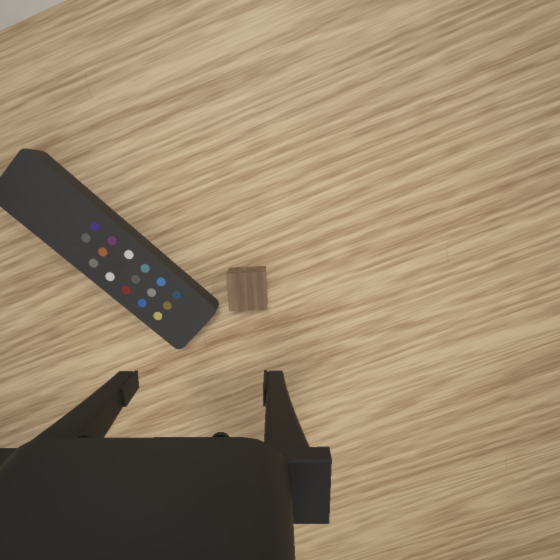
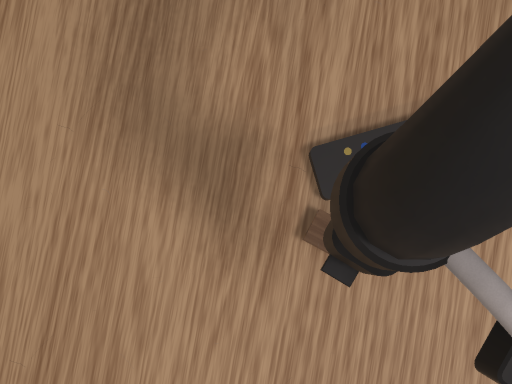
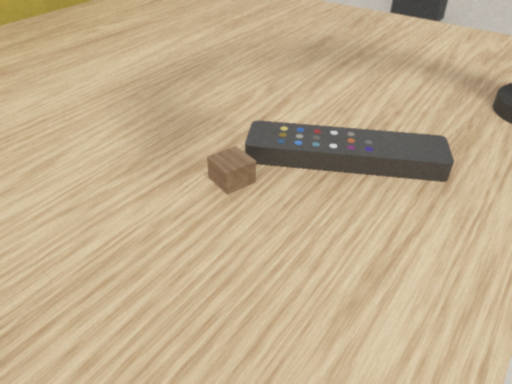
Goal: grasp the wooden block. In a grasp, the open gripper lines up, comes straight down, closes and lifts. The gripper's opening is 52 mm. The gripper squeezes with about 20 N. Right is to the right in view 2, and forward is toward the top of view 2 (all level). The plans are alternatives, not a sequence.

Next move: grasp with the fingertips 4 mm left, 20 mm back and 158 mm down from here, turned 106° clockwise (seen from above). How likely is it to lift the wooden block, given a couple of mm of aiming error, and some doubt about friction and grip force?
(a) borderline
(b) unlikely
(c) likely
b

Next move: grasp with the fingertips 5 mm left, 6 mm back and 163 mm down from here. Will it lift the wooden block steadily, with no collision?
Yes

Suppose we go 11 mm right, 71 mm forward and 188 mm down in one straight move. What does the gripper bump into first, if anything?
The remote

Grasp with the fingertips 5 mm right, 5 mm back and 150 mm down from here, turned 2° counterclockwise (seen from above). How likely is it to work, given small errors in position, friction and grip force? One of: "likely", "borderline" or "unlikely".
borderline

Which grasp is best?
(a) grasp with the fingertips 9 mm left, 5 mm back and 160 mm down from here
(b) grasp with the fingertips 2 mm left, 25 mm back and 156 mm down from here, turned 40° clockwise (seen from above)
(a)

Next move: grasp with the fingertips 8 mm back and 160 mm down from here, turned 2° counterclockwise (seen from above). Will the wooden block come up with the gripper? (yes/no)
yes

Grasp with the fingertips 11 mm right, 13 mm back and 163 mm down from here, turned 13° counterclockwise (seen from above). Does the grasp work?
No.

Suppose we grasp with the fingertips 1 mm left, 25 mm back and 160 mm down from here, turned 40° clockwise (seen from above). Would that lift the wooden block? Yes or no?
No

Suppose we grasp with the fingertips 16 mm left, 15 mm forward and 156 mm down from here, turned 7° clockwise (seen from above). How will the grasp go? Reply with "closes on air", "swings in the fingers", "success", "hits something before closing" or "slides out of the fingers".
hits something before closing
